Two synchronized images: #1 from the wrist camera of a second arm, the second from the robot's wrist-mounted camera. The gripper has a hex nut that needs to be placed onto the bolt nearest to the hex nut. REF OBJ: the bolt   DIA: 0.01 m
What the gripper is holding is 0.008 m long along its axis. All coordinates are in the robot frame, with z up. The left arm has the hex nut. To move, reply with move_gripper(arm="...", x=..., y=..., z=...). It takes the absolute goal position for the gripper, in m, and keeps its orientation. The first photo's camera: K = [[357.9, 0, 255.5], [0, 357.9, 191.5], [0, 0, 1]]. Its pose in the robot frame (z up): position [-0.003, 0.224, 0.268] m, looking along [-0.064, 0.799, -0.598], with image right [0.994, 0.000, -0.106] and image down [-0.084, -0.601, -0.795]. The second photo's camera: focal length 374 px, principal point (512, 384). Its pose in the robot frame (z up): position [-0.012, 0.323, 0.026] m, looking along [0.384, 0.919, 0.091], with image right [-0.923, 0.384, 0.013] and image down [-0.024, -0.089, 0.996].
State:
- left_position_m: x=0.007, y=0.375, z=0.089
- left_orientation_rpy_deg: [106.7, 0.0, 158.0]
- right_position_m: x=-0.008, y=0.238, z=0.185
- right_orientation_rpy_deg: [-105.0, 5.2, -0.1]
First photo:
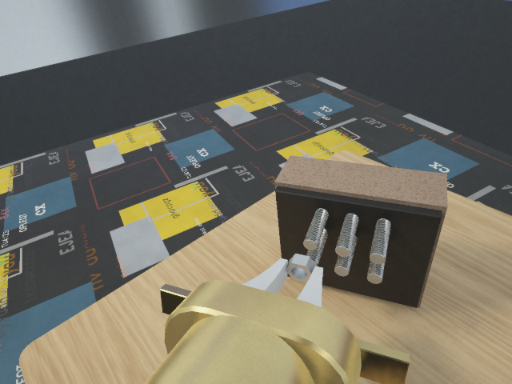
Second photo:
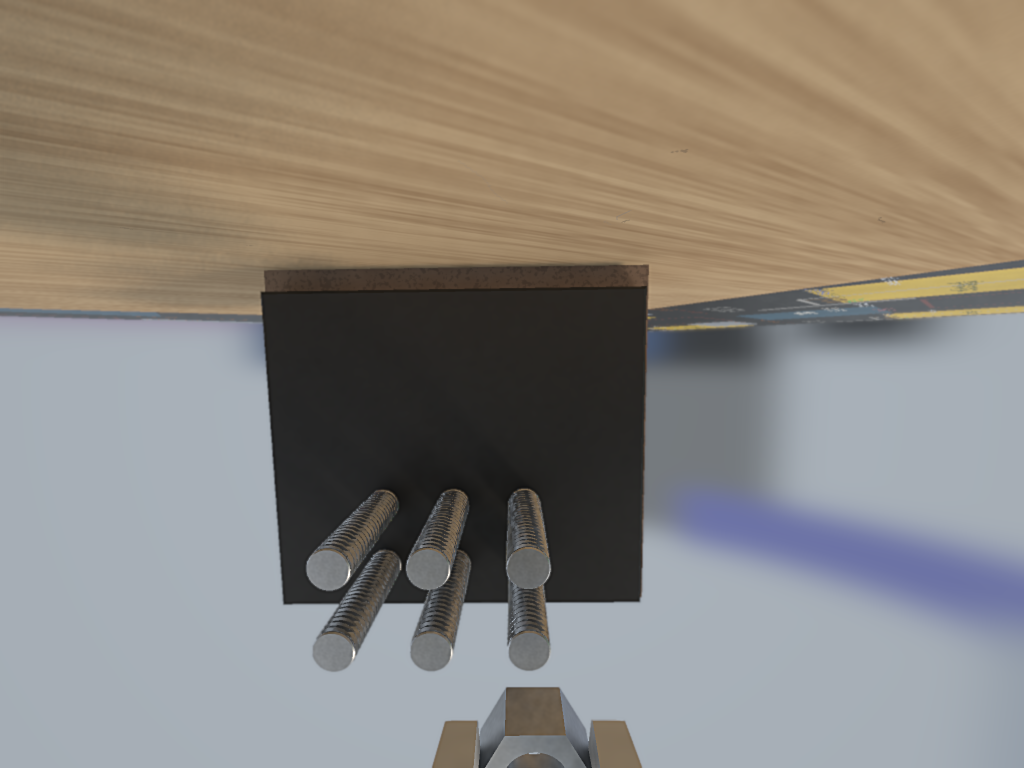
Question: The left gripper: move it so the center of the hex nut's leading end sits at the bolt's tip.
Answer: move_gripper(arm="left", x=0.013, y=0.390, z=0.089)
